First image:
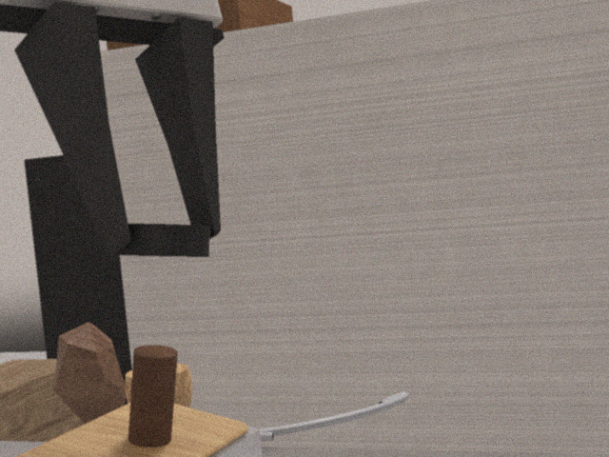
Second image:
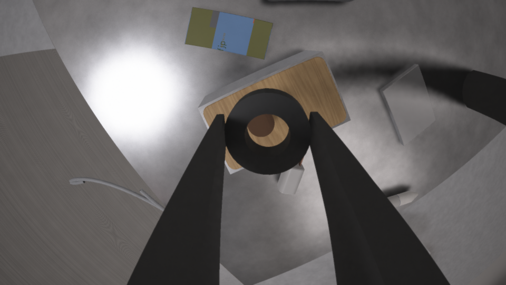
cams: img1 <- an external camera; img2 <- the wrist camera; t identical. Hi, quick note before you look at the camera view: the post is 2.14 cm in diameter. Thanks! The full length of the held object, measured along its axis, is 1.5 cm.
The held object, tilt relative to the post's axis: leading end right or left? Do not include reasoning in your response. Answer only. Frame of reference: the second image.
right
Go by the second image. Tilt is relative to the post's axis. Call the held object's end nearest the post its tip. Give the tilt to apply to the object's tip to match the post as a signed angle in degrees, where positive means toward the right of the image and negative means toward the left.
-4°
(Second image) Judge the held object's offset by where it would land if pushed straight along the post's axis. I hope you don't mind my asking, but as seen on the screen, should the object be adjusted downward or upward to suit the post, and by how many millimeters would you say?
Downward, 4 mm
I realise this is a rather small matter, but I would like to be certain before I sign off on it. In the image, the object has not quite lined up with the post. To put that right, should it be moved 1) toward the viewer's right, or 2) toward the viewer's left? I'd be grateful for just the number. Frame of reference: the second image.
2
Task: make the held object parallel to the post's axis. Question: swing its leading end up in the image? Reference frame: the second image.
no
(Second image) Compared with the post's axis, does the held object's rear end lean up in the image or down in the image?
down
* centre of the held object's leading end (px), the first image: (160, 255)
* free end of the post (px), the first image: (155, 351)
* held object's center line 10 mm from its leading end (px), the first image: (160, 234)
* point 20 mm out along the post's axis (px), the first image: (158, 311)
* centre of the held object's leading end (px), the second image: (268, 127)
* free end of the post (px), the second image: (260, 123)
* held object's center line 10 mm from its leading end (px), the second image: (267, 133)
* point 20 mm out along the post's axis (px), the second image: (261, 127)
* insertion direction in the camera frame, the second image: [0.02, -0.20, 0.98]
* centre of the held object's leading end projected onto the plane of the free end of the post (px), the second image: (265, 118)
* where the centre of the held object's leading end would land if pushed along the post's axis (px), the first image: (153, 354)
